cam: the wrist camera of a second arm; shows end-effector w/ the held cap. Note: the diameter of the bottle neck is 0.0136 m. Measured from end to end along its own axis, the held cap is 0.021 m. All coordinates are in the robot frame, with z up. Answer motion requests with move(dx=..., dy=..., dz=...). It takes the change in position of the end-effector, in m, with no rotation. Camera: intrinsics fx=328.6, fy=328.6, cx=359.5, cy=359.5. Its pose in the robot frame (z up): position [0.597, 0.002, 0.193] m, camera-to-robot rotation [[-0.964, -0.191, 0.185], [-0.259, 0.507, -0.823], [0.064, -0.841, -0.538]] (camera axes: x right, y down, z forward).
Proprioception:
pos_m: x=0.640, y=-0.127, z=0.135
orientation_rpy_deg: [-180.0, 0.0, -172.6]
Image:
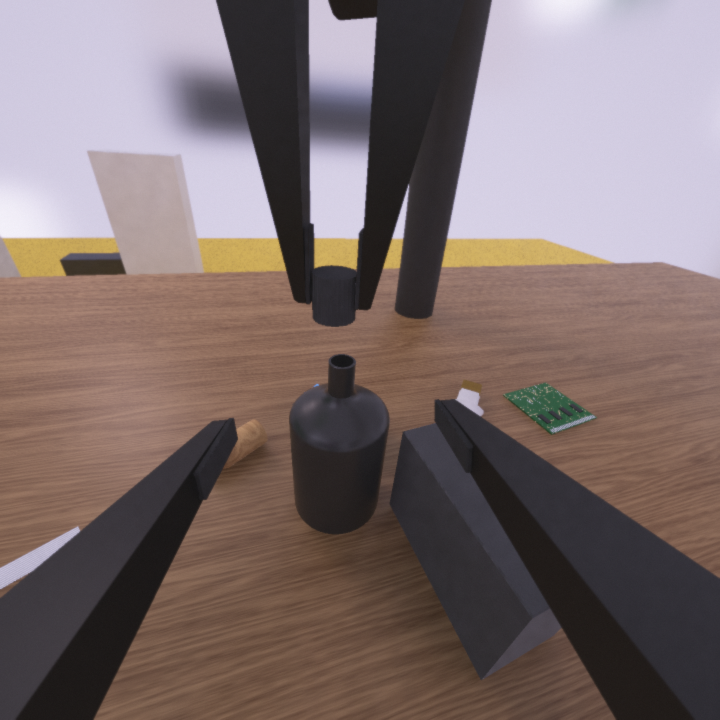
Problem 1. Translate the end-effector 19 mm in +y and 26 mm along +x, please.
move(dx=0.026, dy=0.019, dz=0.000)
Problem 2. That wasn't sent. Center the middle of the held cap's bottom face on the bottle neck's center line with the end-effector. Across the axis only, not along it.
move(dx=-0.005, dy=-0.001, dz=0.000)
